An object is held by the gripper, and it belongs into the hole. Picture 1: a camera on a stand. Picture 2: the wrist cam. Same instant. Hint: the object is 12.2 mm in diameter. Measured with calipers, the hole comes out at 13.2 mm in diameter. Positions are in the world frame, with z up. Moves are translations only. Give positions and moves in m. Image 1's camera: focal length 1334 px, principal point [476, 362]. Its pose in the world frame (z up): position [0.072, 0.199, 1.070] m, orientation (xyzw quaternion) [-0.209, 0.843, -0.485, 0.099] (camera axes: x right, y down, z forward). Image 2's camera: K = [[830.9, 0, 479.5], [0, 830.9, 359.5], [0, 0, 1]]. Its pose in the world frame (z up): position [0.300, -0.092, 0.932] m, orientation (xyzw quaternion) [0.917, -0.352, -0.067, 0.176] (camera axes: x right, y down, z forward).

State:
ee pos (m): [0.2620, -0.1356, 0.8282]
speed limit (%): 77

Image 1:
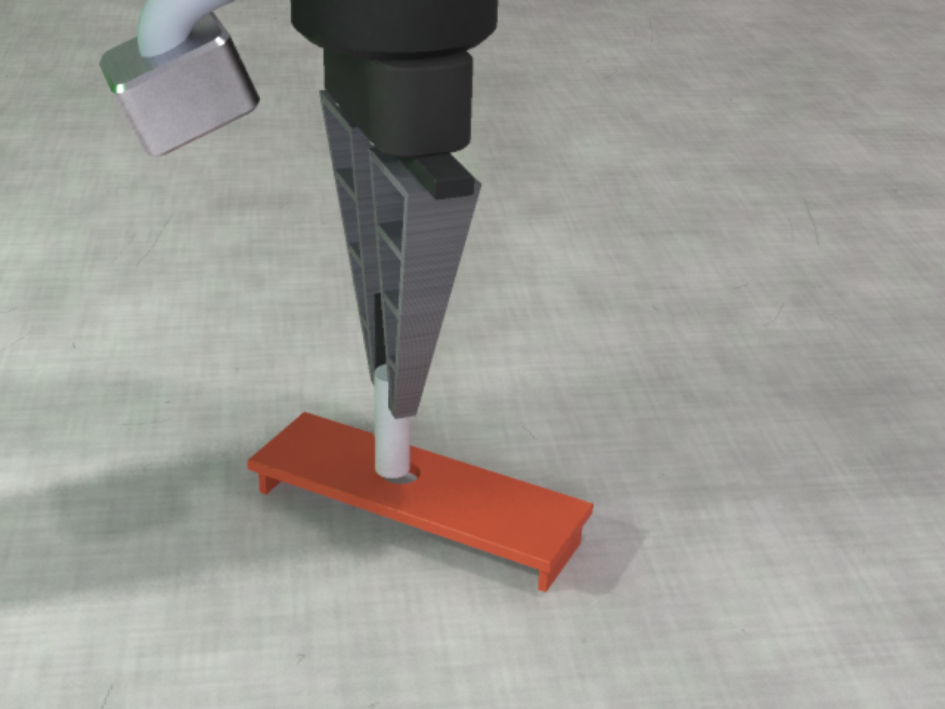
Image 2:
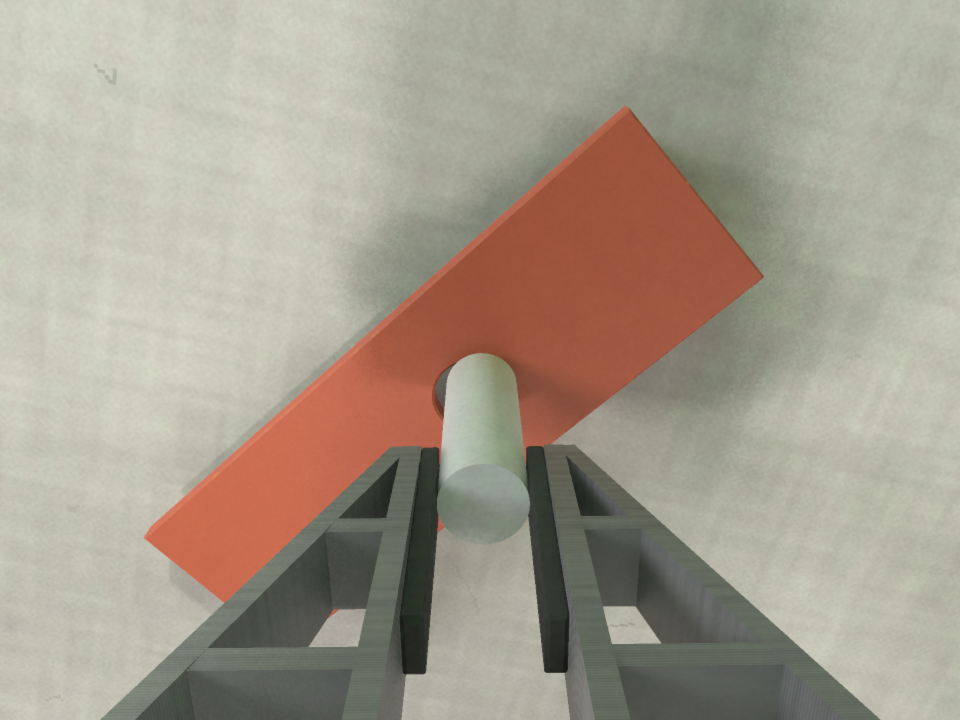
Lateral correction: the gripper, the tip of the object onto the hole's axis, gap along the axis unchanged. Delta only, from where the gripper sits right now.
[-0.0031, -0.0008, 0.0000]
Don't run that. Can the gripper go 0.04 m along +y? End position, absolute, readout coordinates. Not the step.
[0.2620, -0.0956, 0.8282]
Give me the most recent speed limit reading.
77%
